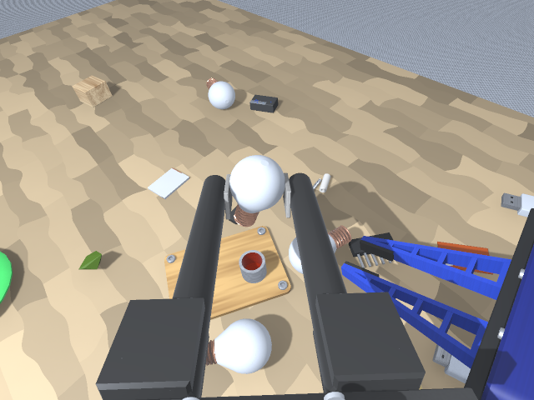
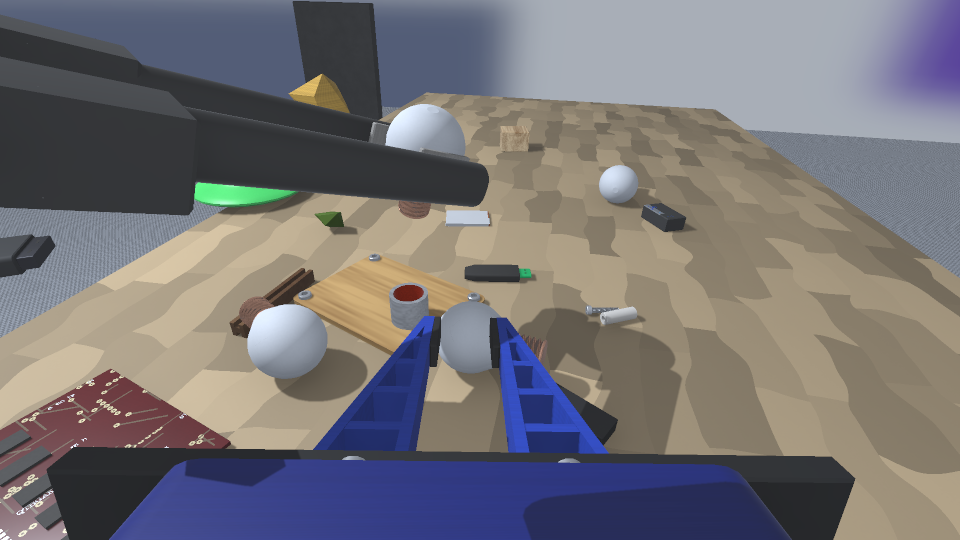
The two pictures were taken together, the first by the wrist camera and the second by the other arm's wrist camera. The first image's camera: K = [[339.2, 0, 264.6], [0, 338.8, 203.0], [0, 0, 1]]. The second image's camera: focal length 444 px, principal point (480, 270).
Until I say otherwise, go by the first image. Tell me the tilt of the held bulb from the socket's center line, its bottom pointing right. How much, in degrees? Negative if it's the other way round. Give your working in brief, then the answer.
Bottom at (244, 218)
30 mm back along its center line: (256, 185)
If it were straight, that would be at (237, 184)
The difference has a component of 18.4 px right
At about 1.82 px/mm, that's 18.4 / 1.82 = 10.1 mm
Its tail end leans asin(10.1 / 30) = 20° that way, so its bottom points left
Final answer: -20
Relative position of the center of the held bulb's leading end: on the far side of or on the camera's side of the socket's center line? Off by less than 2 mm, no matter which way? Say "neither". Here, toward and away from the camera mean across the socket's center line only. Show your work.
The first image: bottom at (244, 218), socket at (251, 261)
The second image: bottom at (413, 209), socket at (408, 292)
Let g be the gap along the axis, d the offset away from the first image's camera, and s the offset to the right in the first image
s ≈ 1.0 mm
In the first image it looks 26.3 mm out along the axis: 0.53 g + 0.85 d = 26.3
In the second image it looks 36.2 mm out along the axis: 0.83 g + 0.36 d - 0.42 s = 36.2
Solving: g = 42.1 mm, d = 4.7 mm
Final answer: far side
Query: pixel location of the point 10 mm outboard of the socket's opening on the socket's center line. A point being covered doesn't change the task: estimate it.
(250, 253)
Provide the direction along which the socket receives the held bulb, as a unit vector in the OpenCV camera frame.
[0.08, 0.65, 0.76]
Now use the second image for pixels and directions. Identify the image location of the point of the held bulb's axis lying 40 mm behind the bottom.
(429, 127)
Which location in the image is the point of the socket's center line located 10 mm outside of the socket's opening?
(407, 275)
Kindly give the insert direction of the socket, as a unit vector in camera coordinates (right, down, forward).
[-0.03, 0.86, 0.51]
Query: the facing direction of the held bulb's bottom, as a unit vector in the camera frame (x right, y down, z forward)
[-0.25, 0.67, 0.69]
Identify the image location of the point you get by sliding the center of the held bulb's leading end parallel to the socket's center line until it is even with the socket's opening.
(418, 289)
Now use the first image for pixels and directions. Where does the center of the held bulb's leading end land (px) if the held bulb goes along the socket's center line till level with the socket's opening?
(252, 254)
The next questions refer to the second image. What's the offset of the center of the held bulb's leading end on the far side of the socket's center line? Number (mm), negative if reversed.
+2.7
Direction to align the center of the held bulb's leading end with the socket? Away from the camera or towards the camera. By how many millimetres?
towards, 2.7 mm
